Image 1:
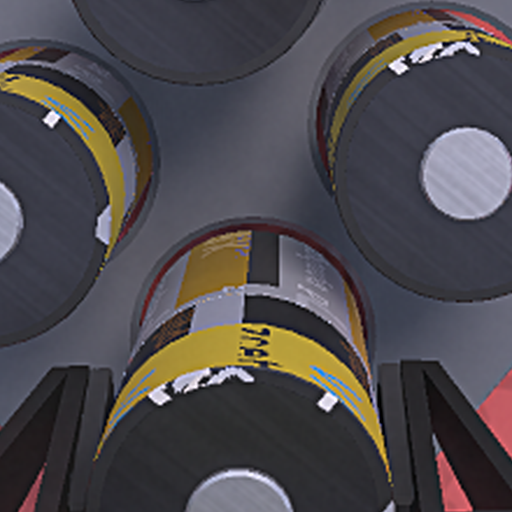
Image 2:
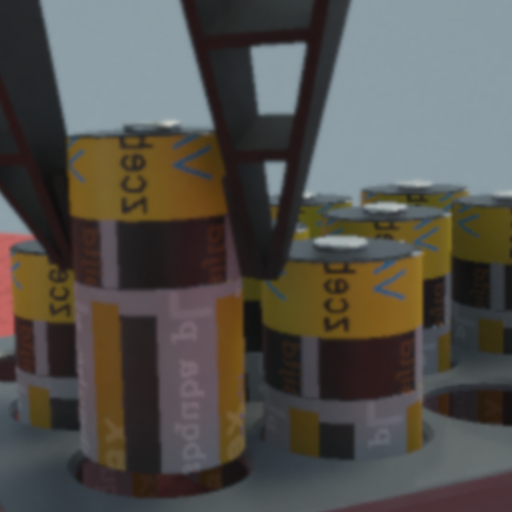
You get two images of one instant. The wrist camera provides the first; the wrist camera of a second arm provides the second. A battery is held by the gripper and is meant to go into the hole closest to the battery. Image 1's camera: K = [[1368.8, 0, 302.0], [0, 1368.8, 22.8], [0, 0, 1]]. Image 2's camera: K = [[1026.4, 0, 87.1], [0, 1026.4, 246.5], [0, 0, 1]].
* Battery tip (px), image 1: [252, 337]
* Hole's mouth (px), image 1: [253, 338]
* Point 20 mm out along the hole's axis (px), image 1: [248, 395]
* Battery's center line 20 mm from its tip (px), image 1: [248, 394]
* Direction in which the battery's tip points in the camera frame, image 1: [-0.01, -0.07, 1.00]
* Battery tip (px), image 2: [162, 445]
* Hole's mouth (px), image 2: [161, 461]
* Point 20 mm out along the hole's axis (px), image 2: [156, 339]
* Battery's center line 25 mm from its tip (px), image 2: [157, 291]
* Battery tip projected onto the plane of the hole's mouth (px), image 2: [163, 459]
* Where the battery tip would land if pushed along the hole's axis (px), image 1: [253, 331]

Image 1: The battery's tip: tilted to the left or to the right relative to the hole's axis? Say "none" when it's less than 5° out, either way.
none

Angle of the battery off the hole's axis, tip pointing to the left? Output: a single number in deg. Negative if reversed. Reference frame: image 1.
0

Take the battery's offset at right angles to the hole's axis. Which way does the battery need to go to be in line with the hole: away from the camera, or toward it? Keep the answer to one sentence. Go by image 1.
It needs to go away from the camera.

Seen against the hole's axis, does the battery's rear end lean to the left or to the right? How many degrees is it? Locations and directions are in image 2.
0°

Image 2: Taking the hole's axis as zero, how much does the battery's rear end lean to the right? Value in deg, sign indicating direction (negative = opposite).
0
